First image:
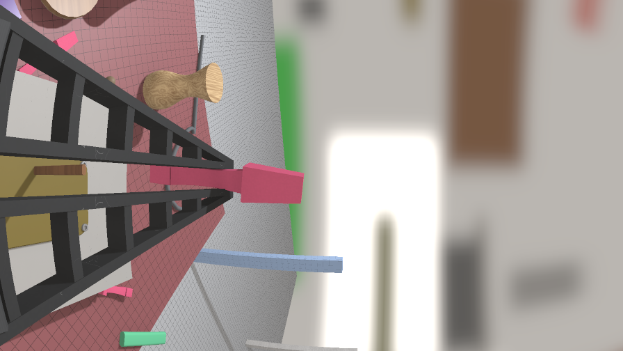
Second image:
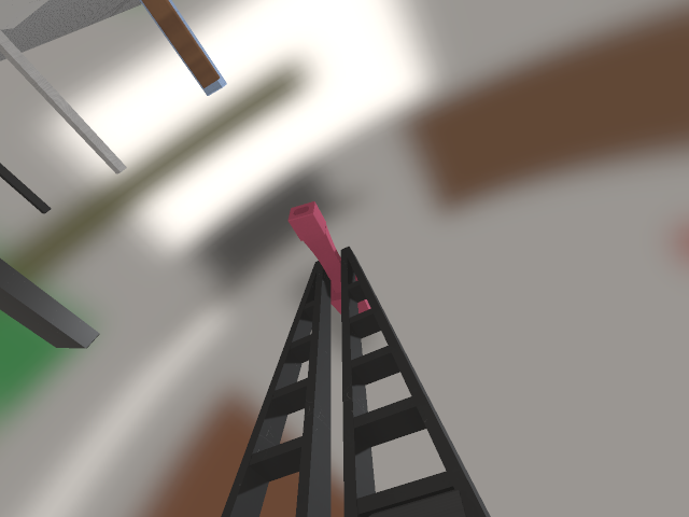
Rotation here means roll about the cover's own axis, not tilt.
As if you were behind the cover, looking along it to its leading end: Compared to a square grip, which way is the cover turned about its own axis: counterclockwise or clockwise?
counterclockwise
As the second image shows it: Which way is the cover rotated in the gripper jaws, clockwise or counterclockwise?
clockwise
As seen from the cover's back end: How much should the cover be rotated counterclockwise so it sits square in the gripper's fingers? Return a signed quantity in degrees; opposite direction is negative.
-10
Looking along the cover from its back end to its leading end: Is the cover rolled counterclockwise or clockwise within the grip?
counterclockwise
